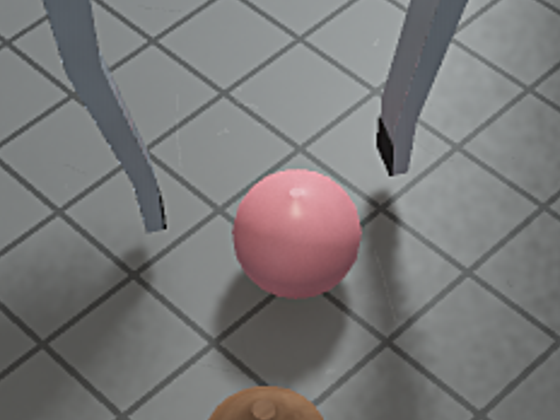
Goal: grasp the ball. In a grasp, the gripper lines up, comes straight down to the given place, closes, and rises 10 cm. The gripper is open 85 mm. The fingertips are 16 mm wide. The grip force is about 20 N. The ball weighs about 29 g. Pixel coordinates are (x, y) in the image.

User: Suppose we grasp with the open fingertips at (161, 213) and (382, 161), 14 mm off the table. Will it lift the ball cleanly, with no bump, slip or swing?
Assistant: No
